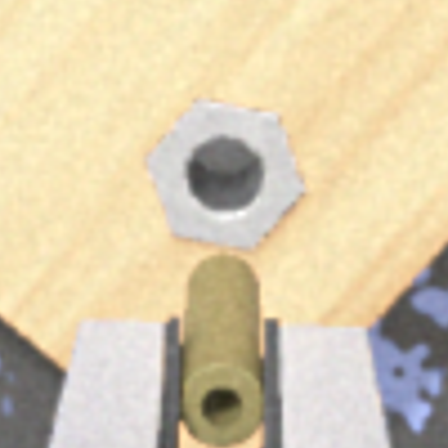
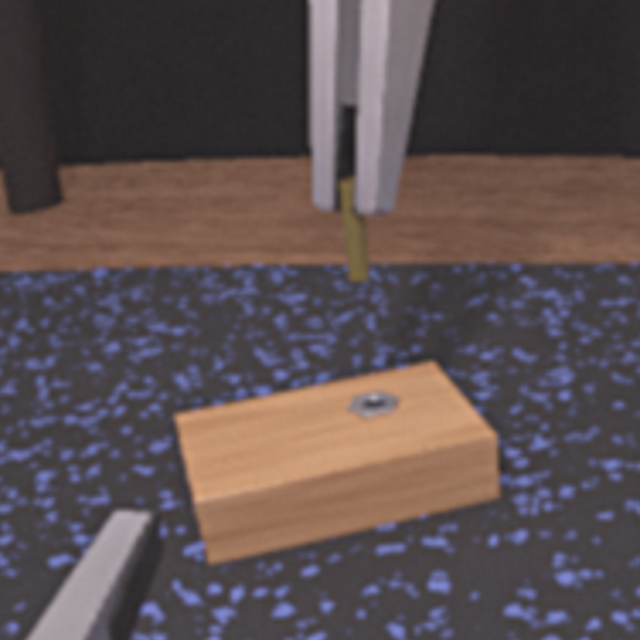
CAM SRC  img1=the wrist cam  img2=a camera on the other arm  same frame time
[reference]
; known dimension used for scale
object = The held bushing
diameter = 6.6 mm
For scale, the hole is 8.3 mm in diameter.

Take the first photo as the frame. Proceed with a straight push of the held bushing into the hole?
Yes. It's lined up and straight, so guide it straight in.
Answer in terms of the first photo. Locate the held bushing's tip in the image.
(223, 289)
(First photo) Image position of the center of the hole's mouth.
(225, 177)
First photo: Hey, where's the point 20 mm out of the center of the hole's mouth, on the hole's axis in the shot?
(223, 224)
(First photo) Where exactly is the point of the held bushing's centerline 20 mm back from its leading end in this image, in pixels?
(222, 361)
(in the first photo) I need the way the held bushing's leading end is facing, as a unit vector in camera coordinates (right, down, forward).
[0.01, -0.15, 0.99]
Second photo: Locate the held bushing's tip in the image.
(359, 278)
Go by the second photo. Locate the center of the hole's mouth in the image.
(373, 402)
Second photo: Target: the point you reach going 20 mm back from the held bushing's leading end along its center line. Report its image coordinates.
(353, 215)
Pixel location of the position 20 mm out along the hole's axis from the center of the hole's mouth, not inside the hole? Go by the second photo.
(367, 345)
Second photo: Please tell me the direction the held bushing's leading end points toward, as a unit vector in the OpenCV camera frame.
[0.08, 0.91, 0.41]
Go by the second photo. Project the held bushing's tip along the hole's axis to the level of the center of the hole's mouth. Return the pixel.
(373, 402)
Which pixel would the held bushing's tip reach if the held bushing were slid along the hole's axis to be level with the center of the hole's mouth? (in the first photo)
(225, 177)
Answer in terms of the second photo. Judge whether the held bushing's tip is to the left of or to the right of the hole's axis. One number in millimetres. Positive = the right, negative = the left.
0
